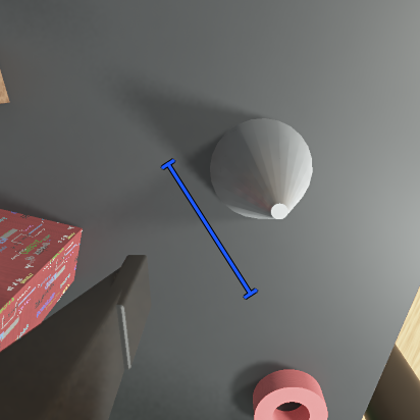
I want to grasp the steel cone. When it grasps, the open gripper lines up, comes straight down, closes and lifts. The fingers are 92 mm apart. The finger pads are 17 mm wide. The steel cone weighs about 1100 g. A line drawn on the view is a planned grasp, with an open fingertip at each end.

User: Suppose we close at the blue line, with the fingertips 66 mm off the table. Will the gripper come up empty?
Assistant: Yes.
